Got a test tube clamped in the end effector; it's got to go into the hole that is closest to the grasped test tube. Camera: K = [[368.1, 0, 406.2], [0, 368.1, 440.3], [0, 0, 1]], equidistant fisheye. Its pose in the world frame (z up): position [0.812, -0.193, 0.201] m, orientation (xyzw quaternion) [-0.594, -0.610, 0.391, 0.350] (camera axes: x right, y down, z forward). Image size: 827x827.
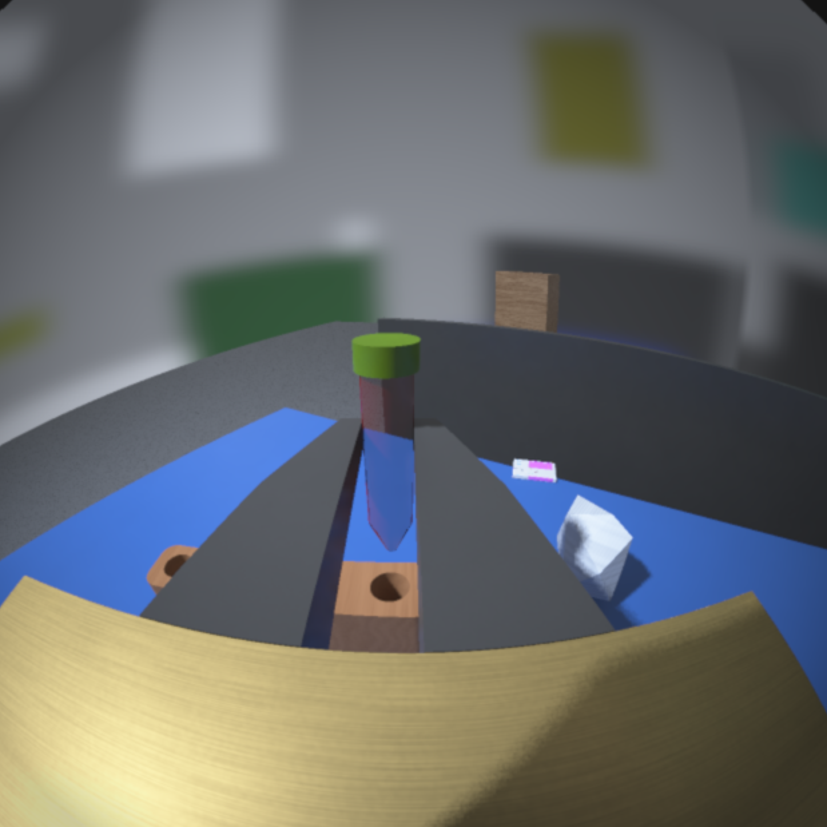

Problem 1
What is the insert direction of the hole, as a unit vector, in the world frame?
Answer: [0.00, 0.00, -1.00]
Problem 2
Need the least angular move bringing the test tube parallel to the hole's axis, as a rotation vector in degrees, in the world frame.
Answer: [2, -1, 0]
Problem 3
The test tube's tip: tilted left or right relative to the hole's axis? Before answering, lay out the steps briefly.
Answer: Tip at [391, 548]
50 mm back along its center line: [388, 450]
If it were straight, that would be at [383, 449]
The difference has a component of 4.9 px right
At about 2.69 px/mm, that's 4.9 / 2.69 = 1.8 mm
Its top leans asin(1.8 / 50) = 2° that way, so its tip points left
Answer: Left
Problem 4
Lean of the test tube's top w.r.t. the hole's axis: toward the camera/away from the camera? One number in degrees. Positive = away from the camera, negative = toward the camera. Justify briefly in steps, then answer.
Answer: If it were straight, the test tube would be seen about 47° from end-on
It's seen about 46° from end-on
Its top leans 47 - 46 = 1° toward the camera, so its tip points away from the camera
Answer: -1
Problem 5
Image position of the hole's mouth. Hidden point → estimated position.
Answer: [389, 586]
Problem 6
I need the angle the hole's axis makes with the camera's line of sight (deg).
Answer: 41
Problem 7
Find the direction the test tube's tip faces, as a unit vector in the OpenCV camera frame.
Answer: [0.00, 0.89, 0.46]
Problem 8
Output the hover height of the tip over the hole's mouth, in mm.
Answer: 27.0
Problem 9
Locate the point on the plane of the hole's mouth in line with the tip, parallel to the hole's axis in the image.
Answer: [395, 587]
